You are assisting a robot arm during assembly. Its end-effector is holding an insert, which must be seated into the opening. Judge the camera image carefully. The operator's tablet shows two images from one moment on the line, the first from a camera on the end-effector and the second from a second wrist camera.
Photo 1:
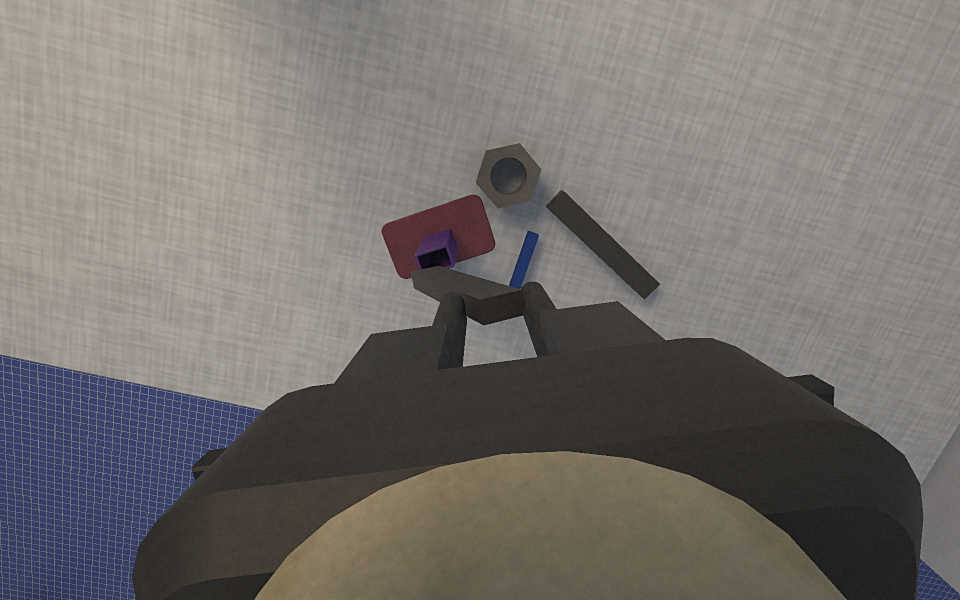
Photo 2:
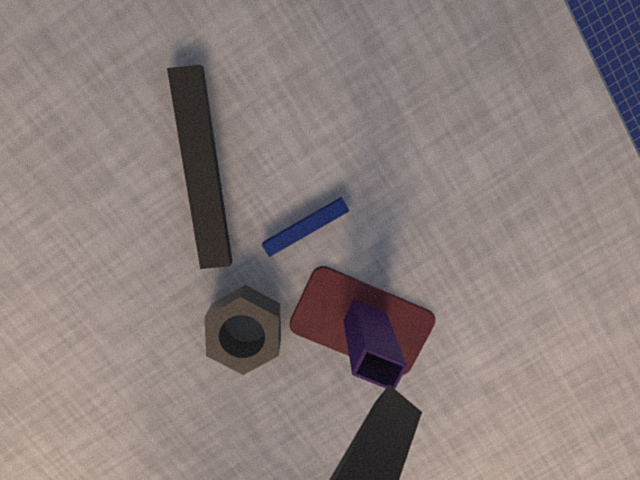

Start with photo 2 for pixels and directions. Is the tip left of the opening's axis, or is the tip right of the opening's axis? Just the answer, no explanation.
right
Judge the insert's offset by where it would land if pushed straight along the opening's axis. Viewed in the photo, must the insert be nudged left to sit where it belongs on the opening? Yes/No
Yes
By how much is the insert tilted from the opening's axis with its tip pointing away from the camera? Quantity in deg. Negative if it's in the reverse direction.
+14
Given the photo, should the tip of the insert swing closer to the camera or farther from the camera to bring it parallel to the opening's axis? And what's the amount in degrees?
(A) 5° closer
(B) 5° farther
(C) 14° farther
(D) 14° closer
D
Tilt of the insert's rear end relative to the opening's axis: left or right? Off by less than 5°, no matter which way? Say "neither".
left
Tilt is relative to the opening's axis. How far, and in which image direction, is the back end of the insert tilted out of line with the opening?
17° to the left
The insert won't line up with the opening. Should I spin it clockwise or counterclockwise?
Spin it 10° counterclockwise.
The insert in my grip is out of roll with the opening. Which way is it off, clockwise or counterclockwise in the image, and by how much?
Clockwise, by 10°.
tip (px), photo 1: (426, 277)
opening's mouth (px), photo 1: (434, 260)
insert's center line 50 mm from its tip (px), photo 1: (455, 288)
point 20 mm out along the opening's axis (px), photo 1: (432, 268)
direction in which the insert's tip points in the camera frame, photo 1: [-0.36, -0.15, 0.92]
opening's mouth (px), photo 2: (379, 370)
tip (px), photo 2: (398, 406)
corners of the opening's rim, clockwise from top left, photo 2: (366, 351), (403, 366), (392, 388), (355, 373)
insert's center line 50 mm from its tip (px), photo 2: (368, 472)
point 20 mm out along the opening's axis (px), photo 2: (386, 393)
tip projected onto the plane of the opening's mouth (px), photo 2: (387, 369)
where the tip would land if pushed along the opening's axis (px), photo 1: (430, 264)
